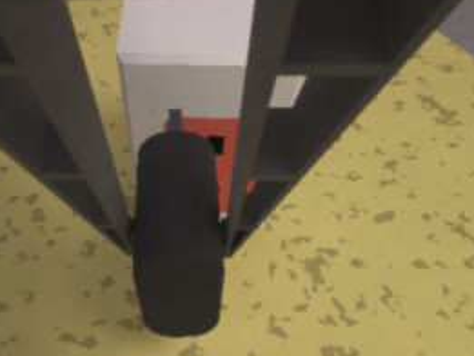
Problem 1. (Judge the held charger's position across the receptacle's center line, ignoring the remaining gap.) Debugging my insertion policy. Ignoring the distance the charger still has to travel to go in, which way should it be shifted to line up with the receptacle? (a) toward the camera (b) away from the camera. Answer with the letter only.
b

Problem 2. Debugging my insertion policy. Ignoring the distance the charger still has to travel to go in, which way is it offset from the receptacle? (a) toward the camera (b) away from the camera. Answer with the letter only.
a

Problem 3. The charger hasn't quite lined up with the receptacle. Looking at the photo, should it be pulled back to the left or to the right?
It should be pulled back to the right.

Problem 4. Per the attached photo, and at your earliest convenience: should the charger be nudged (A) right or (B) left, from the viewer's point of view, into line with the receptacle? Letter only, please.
A

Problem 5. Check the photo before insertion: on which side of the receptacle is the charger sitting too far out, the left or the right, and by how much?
The left, 13 mm

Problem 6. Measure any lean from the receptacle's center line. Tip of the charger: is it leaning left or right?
Left.

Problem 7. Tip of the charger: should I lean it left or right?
Right.

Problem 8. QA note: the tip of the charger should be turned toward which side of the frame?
Right
